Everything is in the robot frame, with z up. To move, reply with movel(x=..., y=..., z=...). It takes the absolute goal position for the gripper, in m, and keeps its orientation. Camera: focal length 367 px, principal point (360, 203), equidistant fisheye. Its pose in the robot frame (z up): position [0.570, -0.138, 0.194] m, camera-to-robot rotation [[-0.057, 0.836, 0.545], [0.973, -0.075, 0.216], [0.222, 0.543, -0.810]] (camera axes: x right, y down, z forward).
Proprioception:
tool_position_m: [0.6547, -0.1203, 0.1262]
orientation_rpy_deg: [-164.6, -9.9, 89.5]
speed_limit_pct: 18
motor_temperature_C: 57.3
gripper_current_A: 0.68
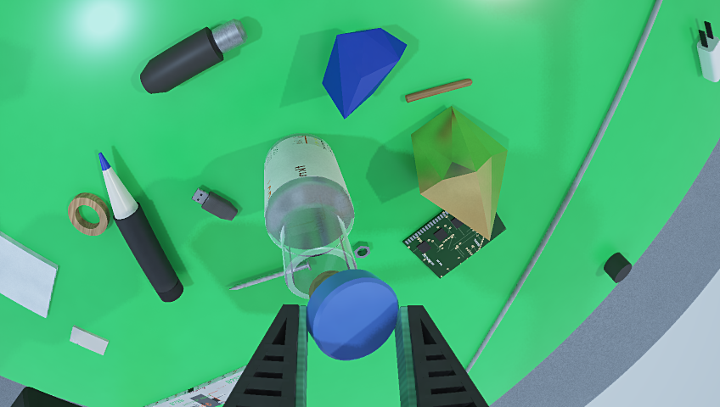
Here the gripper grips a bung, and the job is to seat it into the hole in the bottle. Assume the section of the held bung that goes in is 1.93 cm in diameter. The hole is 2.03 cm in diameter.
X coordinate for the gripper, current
0.6547
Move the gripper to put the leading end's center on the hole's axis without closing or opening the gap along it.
movel(x=0.6534, y=-0.1220, z=0.1262)
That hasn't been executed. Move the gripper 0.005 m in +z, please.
movel(x=0.6547, y=-0.1203, z=0.1312)
